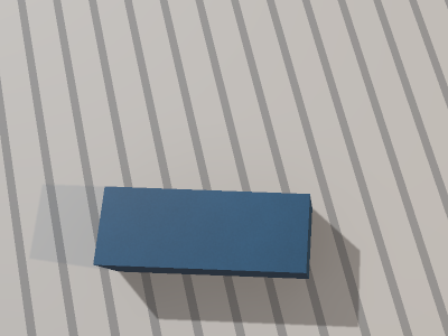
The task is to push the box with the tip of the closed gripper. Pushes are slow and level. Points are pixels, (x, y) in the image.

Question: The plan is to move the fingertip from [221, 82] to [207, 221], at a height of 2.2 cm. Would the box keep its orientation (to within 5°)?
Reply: Yes

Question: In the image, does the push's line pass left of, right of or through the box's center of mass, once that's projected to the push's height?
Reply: Through it

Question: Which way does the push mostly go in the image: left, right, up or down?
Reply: down
